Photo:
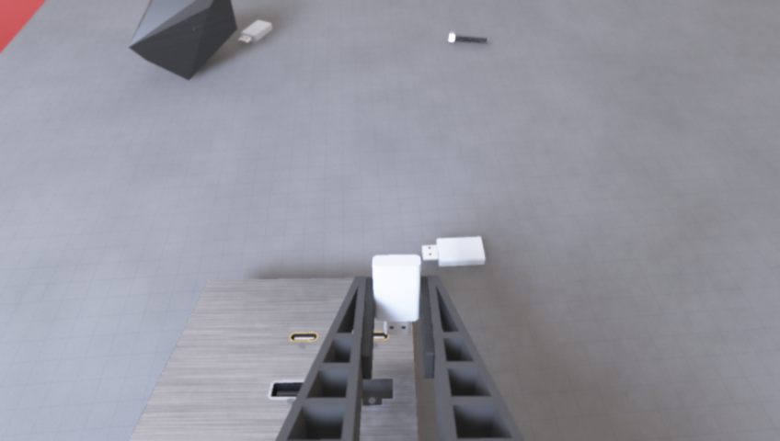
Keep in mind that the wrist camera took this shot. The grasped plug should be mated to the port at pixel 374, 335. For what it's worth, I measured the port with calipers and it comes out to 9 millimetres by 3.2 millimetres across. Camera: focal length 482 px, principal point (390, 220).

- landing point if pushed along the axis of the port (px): (397, 355)
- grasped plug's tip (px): (397, 332)

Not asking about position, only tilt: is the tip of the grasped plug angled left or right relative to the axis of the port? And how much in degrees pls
left, 0.2 degrees
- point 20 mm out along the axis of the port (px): (372, 291)

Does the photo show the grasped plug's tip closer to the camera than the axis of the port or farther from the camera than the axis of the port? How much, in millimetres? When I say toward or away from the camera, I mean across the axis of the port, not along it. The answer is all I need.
closer, 8.8 mm

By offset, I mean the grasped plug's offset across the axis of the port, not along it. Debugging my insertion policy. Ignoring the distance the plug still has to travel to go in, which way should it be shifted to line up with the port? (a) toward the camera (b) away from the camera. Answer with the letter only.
b
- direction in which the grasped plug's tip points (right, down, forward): [0.02, 0.86, 0.50]
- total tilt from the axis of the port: 2.5 degrees
